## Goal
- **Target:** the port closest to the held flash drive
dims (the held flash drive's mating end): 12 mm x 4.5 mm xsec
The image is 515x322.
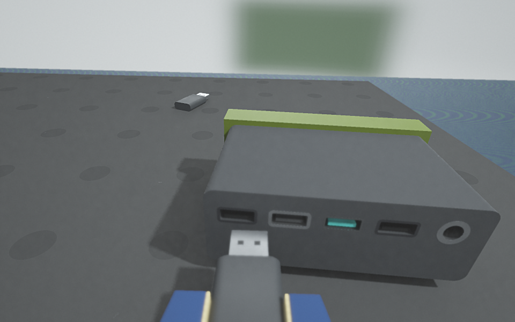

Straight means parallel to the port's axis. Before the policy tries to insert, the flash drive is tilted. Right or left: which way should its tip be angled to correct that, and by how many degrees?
Right, 4 degrees
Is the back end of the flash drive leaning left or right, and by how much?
Right, 4°
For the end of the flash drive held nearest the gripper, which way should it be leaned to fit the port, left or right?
left
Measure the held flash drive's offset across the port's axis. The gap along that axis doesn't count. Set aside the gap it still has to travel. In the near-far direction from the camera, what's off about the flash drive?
It's too far from the camera.
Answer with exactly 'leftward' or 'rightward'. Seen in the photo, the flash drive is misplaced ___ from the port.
rightward
